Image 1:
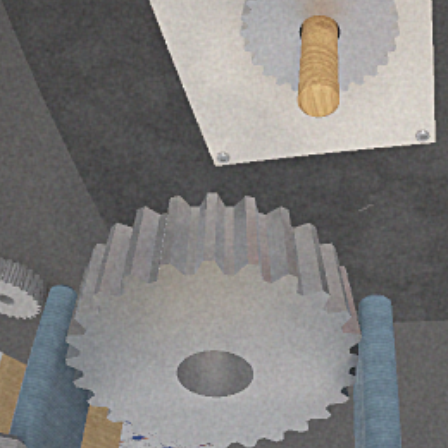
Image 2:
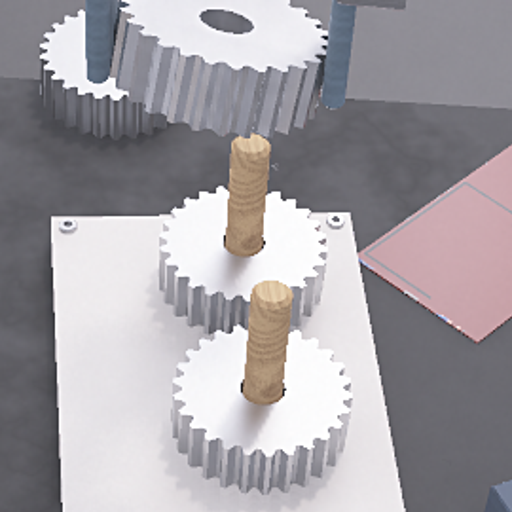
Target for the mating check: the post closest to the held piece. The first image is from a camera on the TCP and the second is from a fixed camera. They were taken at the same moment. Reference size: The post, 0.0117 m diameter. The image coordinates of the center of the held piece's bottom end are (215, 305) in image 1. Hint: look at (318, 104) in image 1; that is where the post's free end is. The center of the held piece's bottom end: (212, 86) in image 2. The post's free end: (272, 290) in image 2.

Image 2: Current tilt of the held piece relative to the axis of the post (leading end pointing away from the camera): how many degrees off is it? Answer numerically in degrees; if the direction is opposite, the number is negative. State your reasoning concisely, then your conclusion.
Leading end at (212, 86)
10 mm back along its center line: (220, 49)
If it were straight, that would be at (214, 53)
The difference has a component of 5.9 px farther from the camera
At about 2.54 px/mm, that's 5.9 / 2.54 = 2.3 mm
Its rear end leans asin(2.3 / 10) = 13° that way, so its leading end points closer to the camera
So: -13
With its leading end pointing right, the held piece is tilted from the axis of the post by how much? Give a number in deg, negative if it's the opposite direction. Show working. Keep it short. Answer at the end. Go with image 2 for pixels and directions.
Leading end at (212, 86)
10 mm back along its center line: (220, 49)
If it were straight, that would be at (214, 53)
The difference has a component of 5.7 px right
At about 4.09 px/mm, that's 5.7 / 4.09 = 1.4 mm
Its rear end leans asin(1.4 / 10) = 8° that way, so its leading end points left
So: -8
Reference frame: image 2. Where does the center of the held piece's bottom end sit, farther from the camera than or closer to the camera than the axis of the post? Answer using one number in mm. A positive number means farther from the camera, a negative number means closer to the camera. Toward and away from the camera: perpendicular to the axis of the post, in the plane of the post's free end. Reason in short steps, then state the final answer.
Image 2: leading end at (212, 86), post at (272, 290)
Image 1: leading end at (215, 305), post at (318, 104)
Let g be the gap along the axis, d the offset away from image 2's camera, and s the offset to the right in image 2
s ≈ -19.4 mm
In image 2 it looks 48.7 mm out along the axis: 0.72 g + 0.69 d + 0.02 s = 48.7
In image 1 it looks 38.7 mm out along the axis: 0.62 g - 0.79 d - 0.03 s = 38.7
Solving: g = 65.3 mm, d = 3.0 mm
So: 3.0
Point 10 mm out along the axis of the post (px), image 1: (317, 127)
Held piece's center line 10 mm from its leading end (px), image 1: (215, 343)
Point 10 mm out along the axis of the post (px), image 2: (274, 264)
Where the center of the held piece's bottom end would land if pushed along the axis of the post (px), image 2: (202, 278)
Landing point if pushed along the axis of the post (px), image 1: (247, 97)
